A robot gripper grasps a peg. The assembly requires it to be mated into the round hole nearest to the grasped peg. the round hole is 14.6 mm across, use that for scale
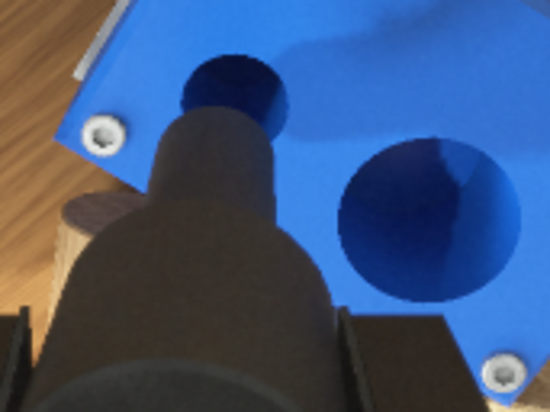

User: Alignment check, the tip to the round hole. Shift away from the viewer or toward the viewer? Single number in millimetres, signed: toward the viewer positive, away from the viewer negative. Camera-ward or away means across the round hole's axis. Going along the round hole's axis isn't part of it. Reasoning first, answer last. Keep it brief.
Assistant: Tip at (214, 162), round hole at (234, 105)
Gap along the axis ≈ 19.9 mm
Pushed straight in, it lands at (221, 104)
Its miss has a component of 0.0 px toward the viewer
Scale that way ≈ 6.99 px/mm
Offset = 0.0 / 6.99 = 0.0 mm
So: 0.0

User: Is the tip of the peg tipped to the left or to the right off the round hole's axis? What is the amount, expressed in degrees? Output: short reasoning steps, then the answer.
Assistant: Tip at (214, 162)
30 mm back along its center line: (199, 292)
If it were straight, that would be at (200, 293)
The difference has a component of 0.3 px to the left
At about 10.99 px/mm, that's 0.3 / 10.99 = 0.0 mm
Its tail end leans asin(0.0 / 30) = 0° that way
So: 0°

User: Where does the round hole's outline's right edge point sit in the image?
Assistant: (288, 110)

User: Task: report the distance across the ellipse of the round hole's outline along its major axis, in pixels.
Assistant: 108 px

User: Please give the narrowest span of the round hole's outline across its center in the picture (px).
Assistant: 101 px

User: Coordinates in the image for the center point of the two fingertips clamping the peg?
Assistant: (184, 367)

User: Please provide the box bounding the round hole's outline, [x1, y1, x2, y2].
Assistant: [181, 54, 288, 155]

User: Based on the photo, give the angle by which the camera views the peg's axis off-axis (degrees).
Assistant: 23°

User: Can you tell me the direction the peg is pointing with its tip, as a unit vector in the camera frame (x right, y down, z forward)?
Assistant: [0.08, -0.25, 0.96]

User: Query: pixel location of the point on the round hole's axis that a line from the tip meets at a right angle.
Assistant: (230, 164)
